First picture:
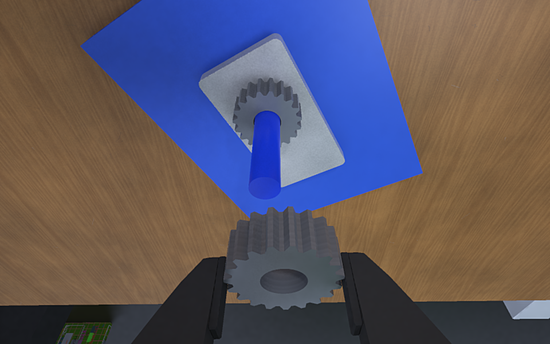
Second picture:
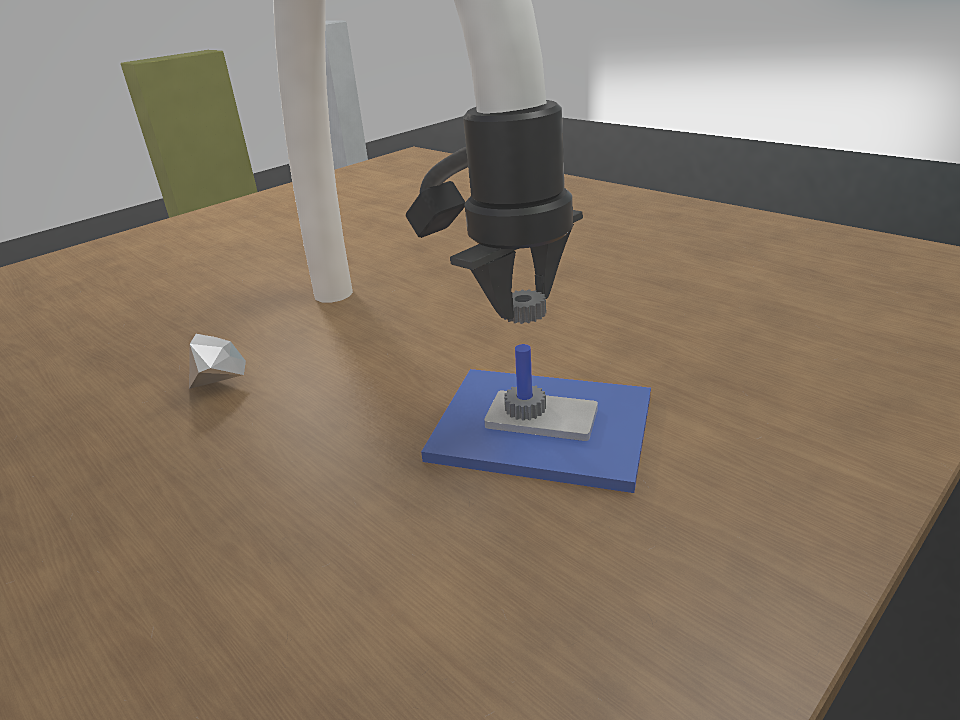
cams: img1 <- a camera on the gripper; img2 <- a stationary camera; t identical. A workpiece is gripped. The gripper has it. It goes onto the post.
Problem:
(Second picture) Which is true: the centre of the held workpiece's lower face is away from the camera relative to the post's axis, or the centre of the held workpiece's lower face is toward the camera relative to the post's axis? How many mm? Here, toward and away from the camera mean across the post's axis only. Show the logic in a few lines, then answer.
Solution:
The second picture: leading end at (524, 314), post at (522, 348)
The first picture: leading end at (282, 242), post at (264, 188)
Let g be the gap along the axis, d the offset away from the second picture's camera, and s the offset to the right in the second picture
s ≈ 2.4 mm
In the second picture it looks 25.7 mm out along the axis: 0.87 g + 0.5 d = 25.7
In the first picture it looks 16.5 mm out along the axis: 0.73 g - 0.51 d + 0.46 s = 16.5
Solving: g = 25.7 mm, d = 6.6 mm
So: away, 6.6 mm
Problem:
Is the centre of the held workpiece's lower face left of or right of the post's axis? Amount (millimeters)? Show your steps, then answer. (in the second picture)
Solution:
Leading end at (524, 314), post at (522, 348)
Gap along the axis ≈ 25.8 mm
Pushed straight on, it lands at (525, 343)
Its miss has a component of 3.1 px right
Scale that way ≈ 1.29 px/mm
Offset = 3.1 / 1.29 = 2.4 mm
So: right, 2.4 mm
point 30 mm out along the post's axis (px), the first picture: (261, 260)
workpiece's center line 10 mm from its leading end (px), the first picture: (283, 272)
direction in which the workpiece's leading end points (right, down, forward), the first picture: [-0.01, -0.65, 0.76]
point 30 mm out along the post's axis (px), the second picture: (521, 313)
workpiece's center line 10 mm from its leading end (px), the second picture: (523, 302)
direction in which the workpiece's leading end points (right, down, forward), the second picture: [0.09, 0.87, 0.48]
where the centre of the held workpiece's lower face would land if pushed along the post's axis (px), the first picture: (281, 183)
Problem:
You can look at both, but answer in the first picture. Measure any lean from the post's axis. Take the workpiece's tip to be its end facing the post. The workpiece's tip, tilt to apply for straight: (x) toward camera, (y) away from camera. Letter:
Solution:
x
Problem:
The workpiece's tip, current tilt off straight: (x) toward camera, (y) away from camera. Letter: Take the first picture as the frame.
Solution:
y
